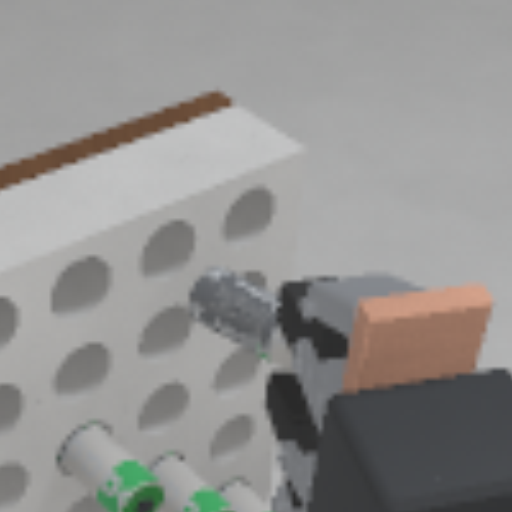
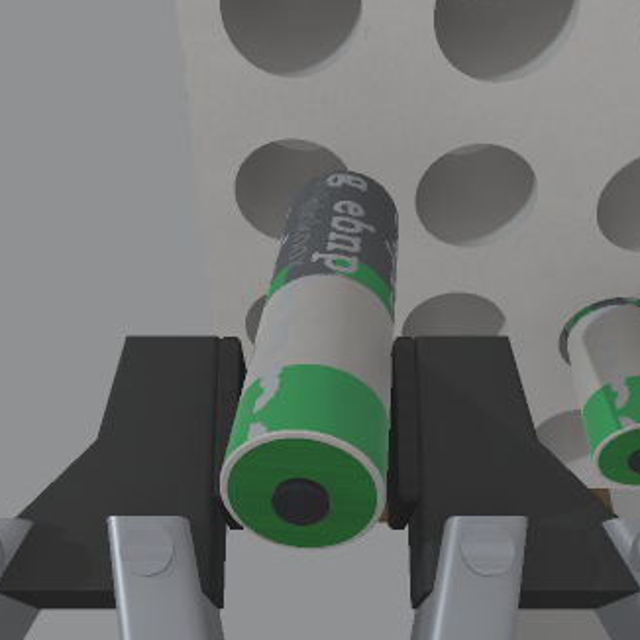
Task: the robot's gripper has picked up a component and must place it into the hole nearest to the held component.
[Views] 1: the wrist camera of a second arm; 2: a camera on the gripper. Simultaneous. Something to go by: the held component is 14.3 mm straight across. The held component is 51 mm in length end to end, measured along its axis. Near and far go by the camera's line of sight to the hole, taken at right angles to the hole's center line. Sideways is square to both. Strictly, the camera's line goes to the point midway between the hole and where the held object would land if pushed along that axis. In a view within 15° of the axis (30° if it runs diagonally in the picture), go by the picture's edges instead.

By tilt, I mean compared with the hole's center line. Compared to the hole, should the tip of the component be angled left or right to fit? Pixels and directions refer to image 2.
Left.
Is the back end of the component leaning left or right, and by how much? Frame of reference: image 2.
Left, 3°
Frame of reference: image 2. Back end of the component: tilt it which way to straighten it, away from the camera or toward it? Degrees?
Away from the camera, 8°
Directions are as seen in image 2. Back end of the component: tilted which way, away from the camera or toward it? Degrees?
Toward the camera, 8°
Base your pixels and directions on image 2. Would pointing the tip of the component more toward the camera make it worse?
No
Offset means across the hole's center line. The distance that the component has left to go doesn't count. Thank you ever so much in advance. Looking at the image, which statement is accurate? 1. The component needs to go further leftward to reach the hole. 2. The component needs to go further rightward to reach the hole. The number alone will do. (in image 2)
1
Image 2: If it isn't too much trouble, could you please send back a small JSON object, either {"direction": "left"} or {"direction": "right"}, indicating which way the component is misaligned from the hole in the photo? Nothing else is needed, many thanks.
{"direction": "right"}
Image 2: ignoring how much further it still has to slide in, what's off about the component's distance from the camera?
it's too close
